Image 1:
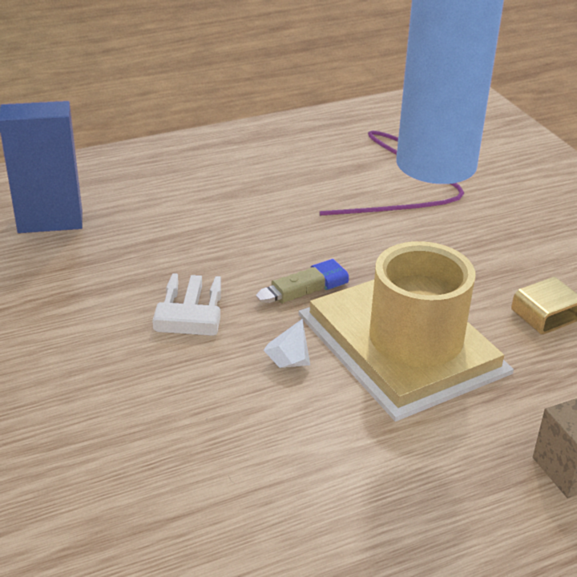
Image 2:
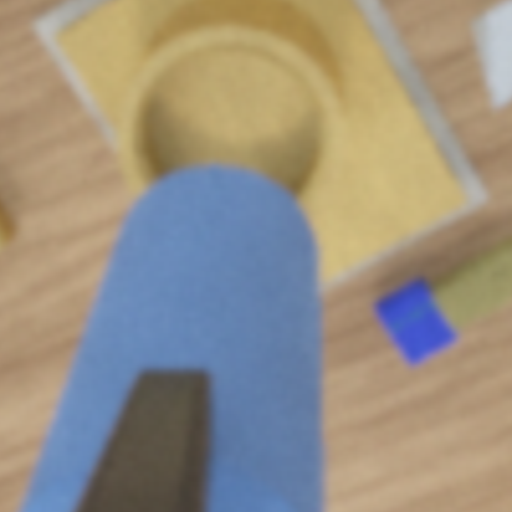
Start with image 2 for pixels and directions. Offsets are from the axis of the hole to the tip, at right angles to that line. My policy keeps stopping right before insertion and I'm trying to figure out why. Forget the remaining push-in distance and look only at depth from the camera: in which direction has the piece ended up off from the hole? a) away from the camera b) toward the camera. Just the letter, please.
a
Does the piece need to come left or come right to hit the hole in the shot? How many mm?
Left, 1.5 mm
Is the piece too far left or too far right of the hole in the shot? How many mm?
Right, 1.5 mm
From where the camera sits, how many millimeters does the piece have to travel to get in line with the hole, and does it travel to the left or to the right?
1.5 mm, to the left
